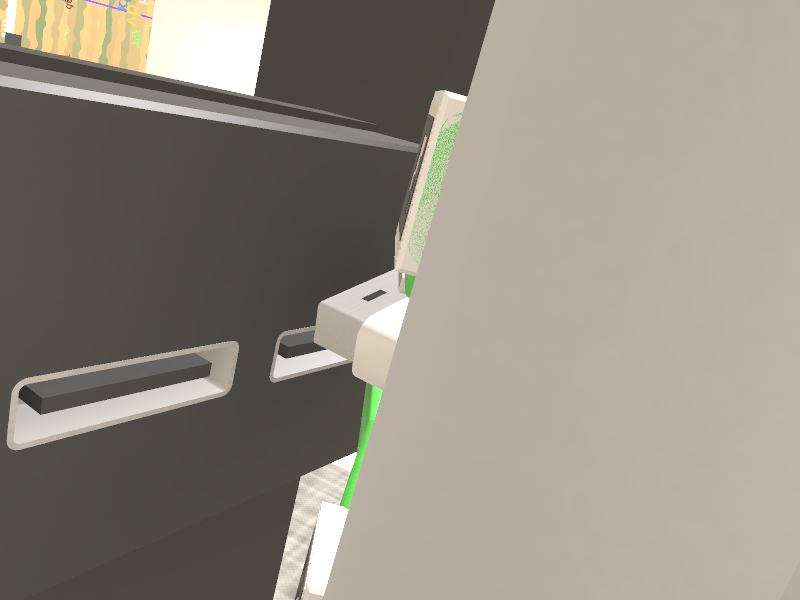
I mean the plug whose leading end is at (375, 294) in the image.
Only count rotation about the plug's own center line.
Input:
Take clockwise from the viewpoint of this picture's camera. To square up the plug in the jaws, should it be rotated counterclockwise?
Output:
no
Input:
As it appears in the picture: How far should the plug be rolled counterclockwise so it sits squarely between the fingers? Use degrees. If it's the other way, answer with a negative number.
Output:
-11
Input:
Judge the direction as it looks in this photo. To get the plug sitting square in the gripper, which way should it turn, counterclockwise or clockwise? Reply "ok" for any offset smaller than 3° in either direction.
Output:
clockwise
